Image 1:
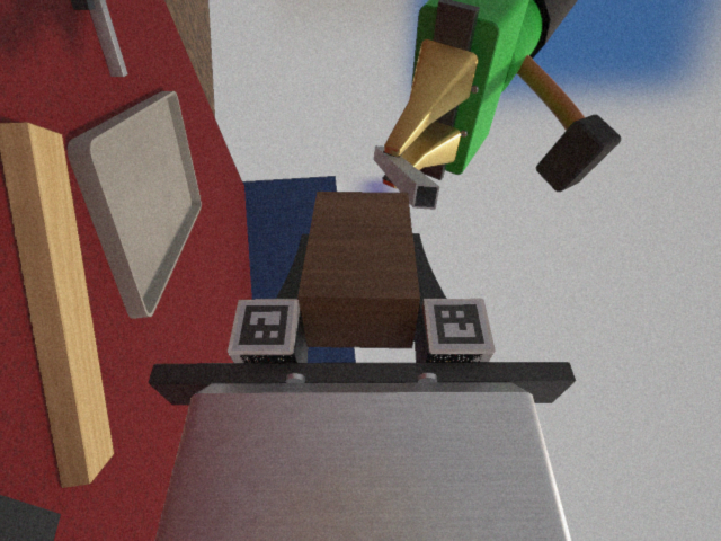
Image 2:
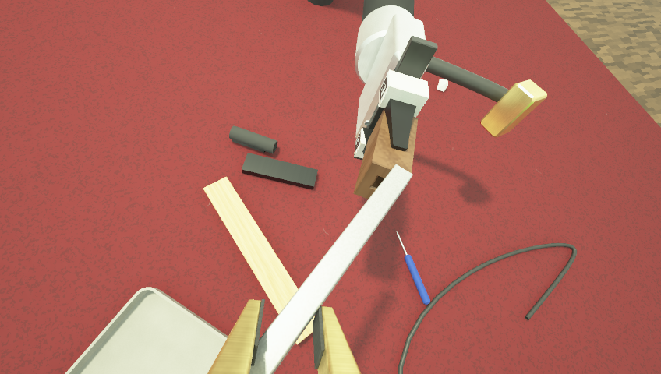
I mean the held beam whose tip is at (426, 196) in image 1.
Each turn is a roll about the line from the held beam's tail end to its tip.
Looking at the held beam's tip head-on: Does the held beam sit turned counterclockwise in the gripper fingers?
No

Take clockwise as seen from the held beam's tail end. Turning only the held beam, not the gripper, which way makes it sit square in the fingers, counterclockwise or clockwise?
Clockwise
